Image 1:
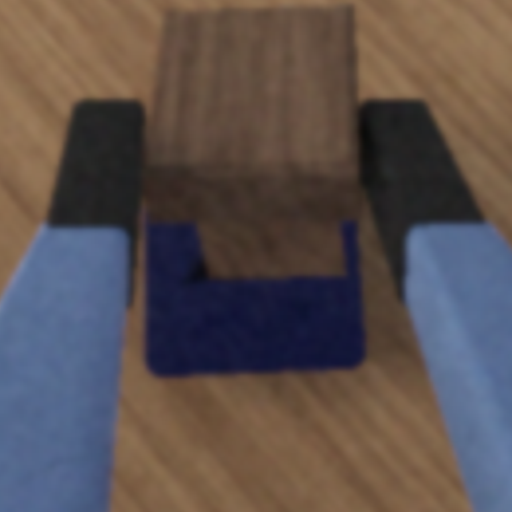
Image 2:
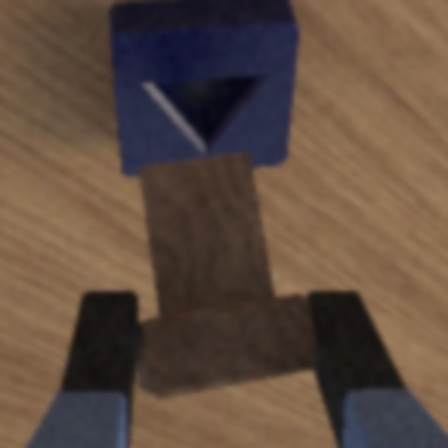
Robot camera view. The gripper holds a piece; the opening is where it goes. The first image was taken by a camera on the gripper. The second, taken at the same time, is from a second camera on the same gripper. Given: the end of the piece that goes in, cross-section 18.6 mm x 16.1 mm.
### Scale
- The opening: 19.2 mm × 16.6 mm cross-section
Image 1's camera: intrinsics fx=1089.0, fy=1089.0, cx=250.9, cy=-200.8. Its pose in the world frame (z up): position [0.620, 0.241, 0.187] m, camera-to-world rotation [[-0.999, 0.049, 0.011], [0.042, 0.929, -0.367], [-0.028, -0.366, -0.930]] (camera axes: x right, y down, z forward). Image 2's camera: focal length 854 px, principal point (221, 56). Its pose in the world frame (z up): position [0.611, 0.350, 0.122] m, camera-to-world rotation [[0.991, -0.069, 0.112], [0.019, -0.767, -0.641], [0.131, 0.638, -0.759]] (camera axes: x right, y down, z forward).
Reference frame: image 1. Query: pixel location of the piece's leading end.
(278, 240)
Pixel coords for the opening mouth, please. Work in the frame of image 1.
(250, 240)
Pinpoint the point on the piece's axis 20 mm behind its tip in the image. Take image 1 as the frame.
(264, 153)
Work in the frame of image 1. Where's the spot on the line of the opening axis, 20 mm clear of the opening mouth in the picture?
(246, 242)
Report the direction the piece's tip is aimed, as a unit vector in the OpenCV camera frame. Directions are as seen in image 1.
[0.11, 0.80, 0.59]
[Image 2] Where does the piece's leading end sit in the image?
(190, 165)
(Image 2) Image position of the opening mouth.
(205, 106)
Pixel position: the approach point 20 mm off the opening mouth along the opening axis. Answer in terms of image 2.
(220, 189)
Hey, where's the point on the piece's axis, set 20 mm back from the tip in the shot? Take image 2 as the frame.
(209, 286)
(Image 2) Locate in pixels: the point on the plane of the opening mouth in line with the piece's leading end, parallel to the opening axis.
(182, 107)
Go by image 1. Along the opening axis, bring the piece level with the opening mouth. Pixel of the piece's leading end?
(279, 239)
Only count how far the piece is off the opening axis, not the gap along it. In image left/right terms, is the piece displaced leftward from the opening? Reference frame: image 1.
No
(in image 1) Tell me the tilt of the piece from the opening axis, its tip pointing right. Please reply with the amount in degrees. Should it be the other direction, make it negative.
+5
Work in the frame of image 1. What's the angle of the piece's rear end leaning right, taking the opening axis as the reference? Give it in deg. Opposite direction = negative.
-5
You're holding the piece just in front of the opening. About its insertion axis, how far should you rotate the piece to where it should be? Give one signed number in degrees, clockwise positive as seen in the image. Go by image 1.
-3°
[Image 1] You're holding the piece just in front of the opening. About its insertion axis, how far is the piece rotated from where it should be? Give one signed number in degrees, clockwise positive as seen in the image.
+3°
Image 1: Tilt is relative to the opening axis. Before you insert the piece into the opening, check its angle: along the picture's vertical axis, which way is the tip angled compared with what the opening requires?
Down
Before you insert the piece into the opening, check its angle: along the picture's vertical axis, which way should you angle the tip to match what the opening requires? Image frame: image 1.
Up
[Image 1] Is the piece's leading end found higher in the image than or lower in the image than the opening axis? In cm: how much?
higher, 0.02 cm
